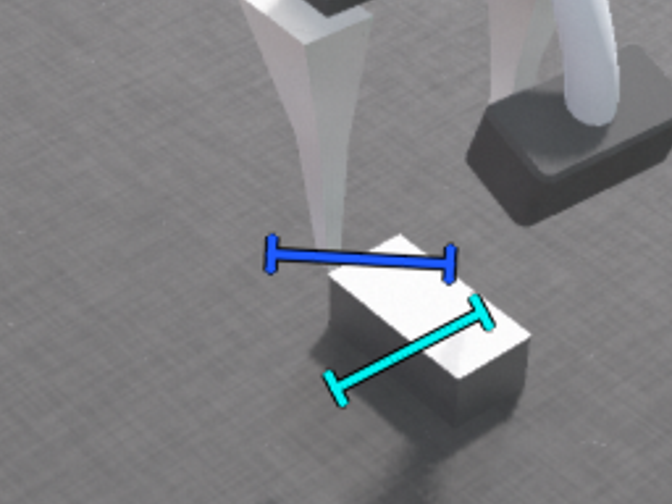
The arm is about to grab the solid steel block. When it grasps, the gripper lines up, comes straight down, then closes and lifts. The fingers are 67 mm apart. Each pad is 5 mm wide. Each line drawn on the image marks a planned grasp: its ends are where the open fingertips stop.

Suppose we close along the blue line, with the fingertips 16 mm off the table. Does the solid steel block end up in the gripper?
No.
